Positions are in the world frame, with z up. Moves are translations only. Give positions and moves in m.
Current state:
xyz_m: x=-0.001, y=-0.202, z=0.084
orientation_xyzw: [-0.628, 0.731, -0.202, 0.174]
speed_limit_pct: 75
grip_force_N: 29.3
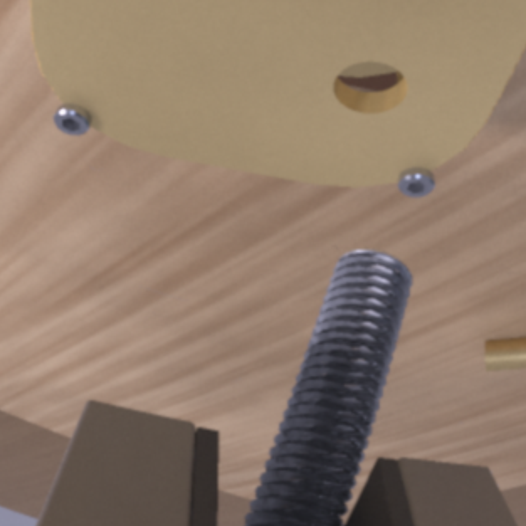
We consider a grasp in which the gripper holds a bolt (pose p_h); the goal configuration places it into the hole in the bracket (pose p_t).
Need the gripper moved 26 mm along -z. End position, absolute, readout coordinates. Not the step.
x=-0.001, y=-0.202, z=0.058
